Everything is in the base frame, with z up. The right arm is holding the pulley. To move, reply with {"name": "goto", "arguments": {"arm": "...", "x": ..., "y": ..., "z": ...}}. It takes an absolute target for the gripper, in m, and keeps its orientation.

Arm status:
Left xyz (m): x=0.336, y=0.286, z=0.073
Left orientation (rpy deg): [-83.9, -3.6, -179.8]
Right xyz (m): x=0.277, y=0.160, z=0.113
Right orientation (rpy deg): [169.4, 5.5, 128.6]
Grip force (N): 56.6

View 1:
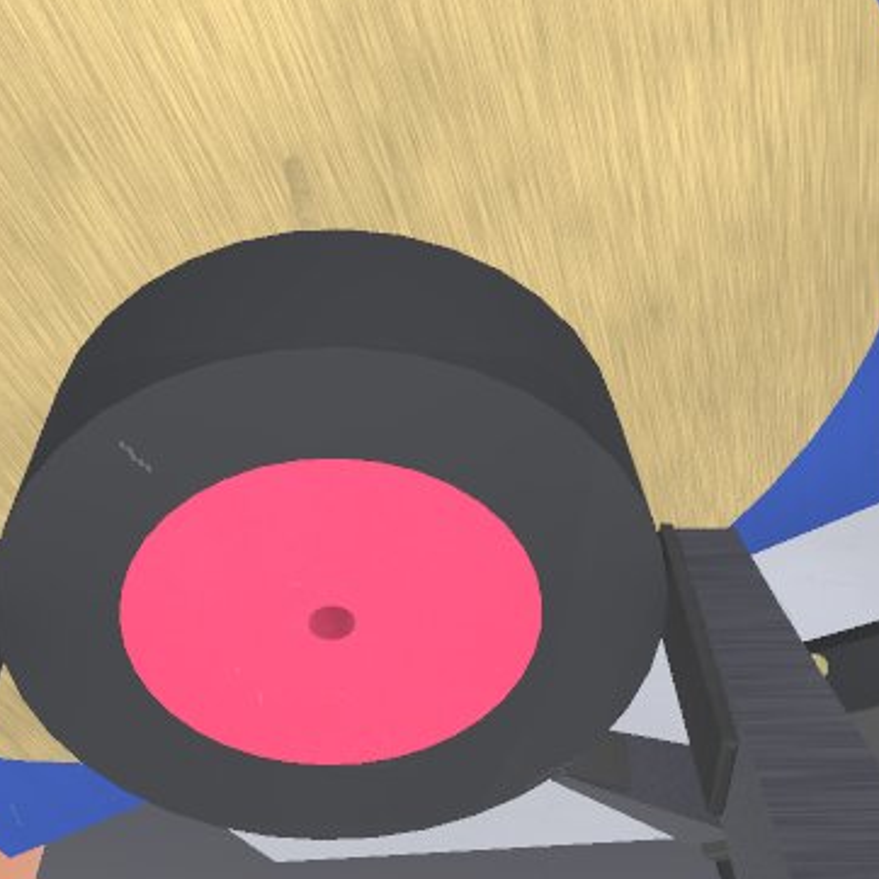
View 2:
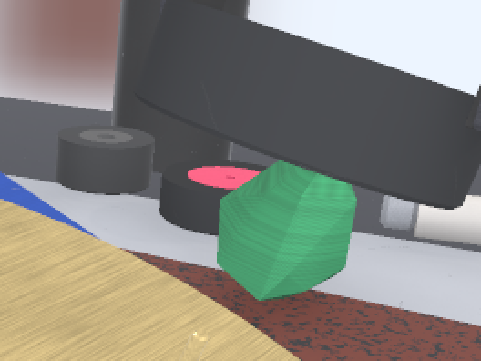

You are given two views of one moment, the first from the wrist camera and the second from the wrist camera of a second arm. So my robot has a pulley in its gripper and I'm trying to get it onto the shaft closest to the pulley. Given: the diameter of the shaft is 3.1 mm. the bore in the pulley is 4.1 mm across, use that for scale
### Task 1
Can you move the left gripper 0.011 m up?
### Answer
{"name": "goto", "arguments": {"arm": "left", "x": 0.336, "y": 0.286, "z": 0.084}}
